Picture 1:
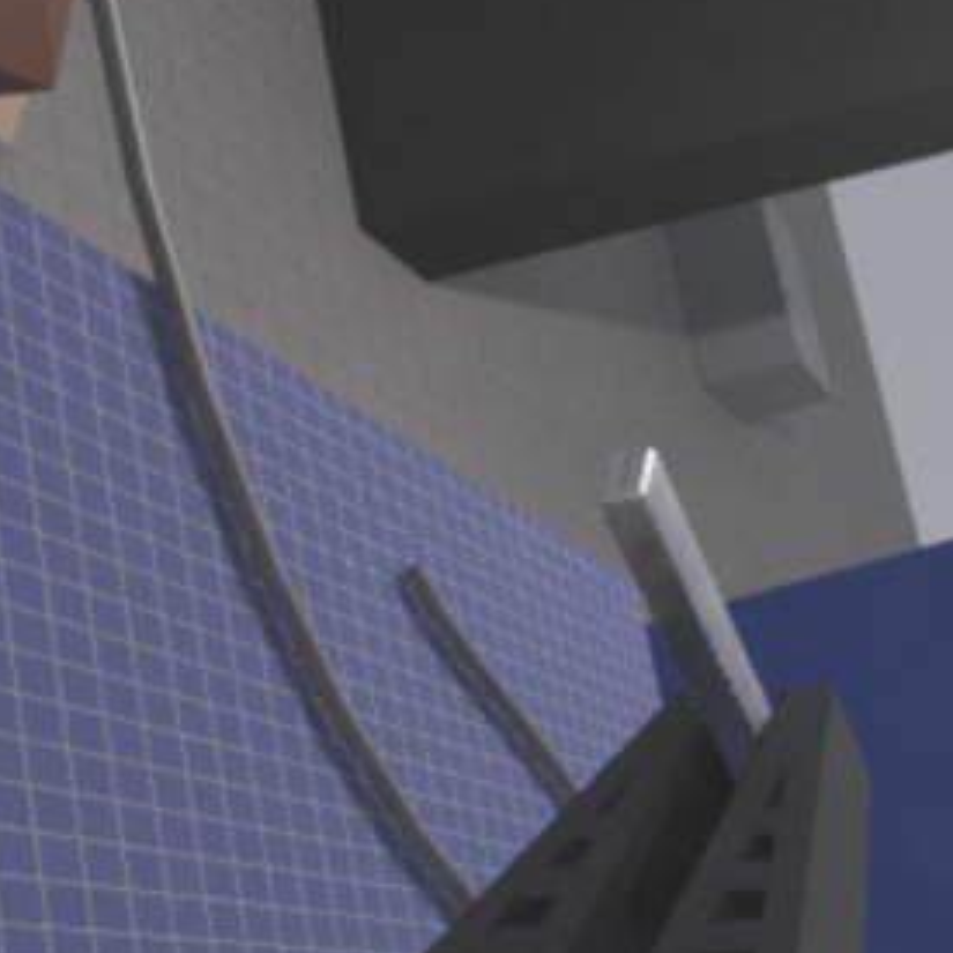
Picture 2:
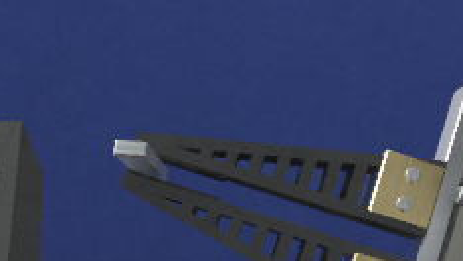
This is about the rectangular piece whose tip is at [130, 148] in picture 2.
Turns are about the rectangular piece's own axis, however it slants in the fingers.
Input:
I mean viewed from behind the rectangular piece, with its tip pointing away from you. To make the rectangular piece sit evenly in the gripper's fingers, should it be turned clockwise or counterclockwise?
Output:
counterclockwise

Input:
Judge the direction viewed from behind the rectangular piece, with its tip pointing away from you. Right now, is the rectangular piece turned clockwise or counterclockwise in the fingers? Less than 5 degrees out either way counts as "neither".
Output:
clockwise

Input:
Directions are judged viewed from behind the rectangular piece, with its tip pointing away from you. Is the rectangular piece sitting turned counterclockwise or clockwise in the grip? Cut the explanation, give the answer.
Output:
clockwise
